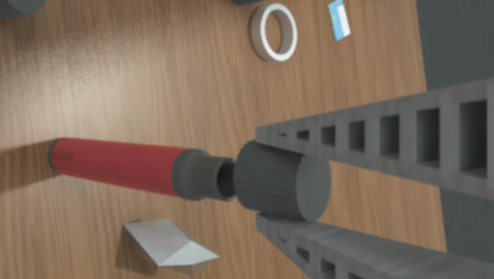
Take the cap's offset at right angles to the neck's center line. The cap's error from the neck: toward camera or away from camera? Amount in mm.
Toward camera, 2 mm.
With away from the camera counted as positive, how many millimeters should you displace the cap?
2 mm
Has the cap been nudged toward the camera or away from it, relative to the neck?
Toward it
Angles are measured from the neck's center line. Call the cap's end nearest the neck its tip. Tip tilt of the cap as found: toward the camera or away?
As found, the tip is tilted 7° toward the camera.
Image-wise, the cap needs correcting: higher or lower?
Lower
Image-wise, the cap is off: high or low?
High
